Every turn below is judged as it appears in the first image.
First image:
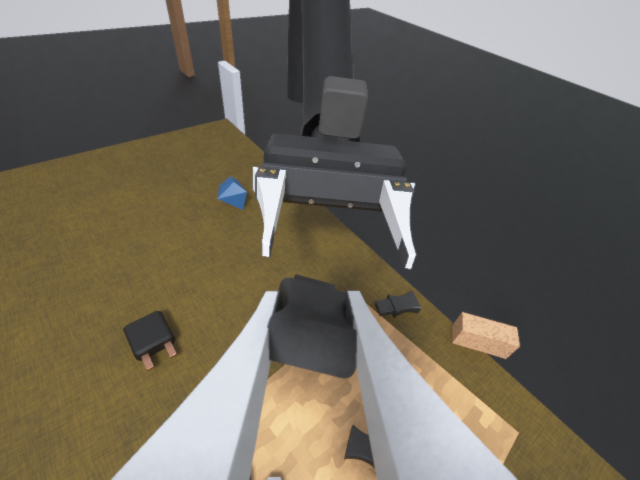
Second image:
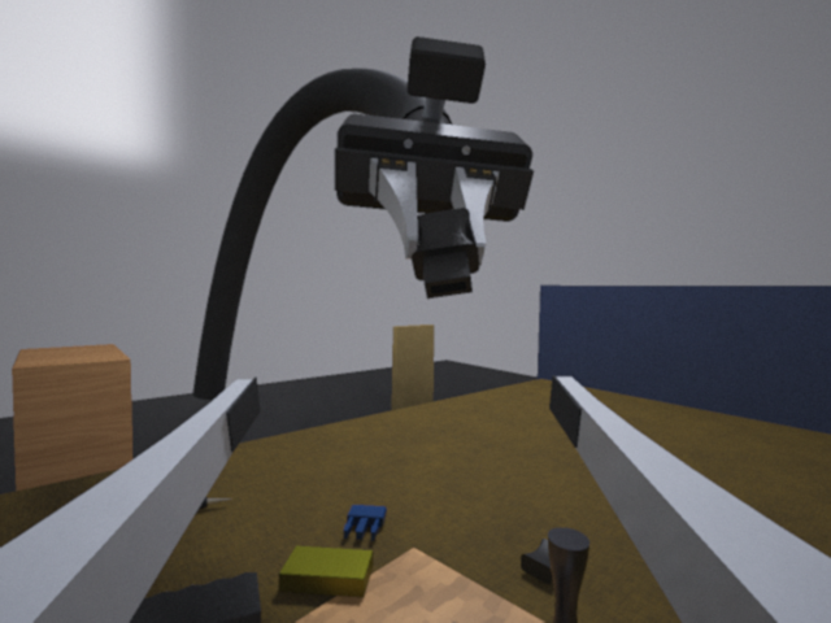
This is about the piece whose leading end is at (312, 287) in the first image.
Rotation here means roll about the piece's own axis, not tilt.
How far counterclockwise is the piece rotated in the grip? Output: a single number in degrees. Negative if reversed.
-16

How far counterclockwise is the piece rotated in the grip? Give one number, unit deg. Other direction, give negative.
-16
